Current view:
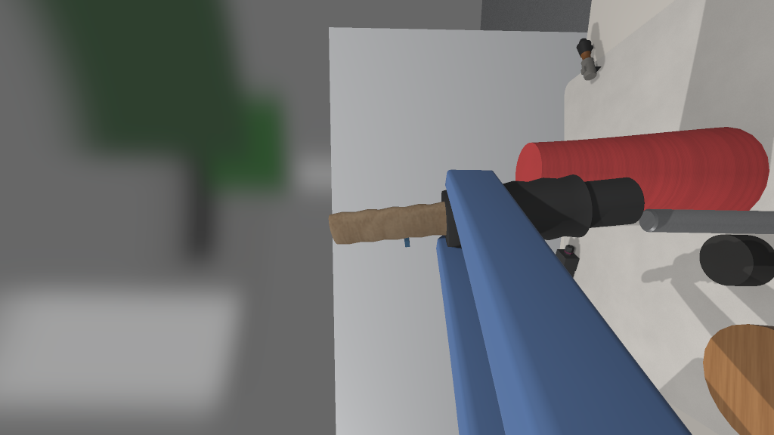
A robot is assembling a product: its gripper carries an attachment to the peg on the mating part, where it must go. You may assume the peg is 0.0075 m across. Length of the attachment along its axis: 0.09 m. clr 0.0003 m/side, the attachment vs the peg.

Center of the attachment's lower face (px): (628, 200)
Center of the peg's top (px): (646, 220)
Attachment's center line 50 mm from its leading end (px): (458, 217)
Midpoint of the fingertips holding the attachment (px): (461, 211)
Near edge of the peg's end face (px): (654, 220)
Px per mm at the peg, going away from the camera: 2.5

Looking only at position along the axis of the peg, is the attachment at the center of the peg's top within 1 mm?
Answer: No
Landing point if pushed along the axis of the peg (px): (670, 201)

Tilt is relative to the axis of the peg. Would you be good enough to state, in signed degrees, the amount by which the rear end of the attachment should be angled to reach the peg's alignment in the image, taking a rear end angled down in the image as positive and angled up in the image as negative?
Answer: -7°

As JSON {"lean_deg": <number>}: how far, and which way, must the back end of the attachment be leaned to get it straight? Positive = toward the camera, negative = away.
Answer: {"lean_deg": 5}

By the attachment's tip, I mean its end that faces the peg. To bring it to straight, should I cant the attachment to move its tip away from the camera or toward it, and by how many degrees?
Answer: Tip away from the camera, 5°

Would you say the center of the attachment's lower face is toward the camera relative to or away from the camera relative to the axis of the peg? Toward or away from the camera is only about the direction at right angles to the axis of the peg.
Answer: Toward

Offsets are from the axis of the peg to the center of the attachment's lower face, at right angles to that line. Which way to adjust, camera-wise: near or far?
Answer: Far.
